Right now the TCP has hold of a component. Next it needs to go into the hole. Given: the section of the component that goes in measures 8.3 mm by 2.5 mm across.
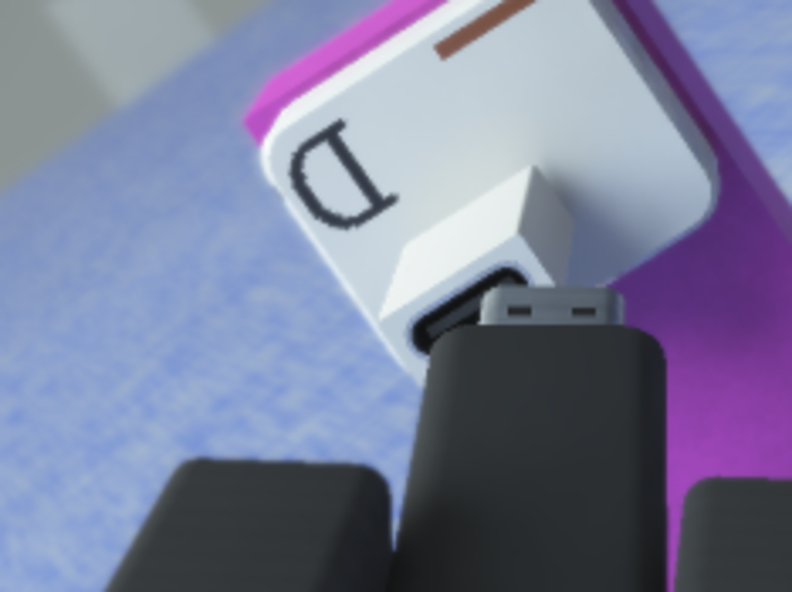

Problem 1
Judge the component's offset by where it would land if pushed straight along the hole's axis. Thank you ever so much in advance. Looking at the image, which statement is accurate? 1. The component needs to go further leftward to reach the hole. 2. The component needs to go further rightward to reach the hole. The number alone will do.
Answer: 1
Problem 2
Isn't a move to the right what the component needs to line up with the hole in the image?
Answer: No
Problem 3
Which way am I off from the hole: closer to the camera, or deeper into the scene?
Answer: Closer to the camera.
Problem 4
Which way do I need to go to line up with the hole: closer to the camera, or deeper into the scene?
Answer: Deeper into the scene.
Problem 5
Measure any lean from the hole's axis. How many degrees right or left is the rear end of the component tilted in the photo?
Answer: 2° right.
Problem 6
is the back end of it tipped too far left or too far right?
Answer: right
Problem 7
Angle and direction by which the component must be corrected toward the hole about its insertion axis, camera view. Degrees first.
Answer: 34° counterclockwise
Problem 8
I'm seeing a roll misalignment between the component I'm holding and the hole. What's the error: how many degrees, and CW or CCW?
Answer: 34° CW
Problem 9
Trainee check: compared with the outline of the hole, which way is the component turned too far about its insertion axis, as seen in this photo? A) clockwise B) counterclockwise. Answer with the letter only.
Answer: A
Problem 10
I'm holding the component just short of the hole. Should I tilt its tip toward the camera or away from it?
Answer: Away from the camera.
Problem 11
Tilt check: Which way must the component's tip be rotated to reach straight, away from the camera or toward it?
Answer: The tip must be rotated 7° away from the camera.
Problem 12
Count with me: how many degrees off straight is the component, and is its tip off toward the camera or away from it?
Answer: 7 degrees, toward the camera.
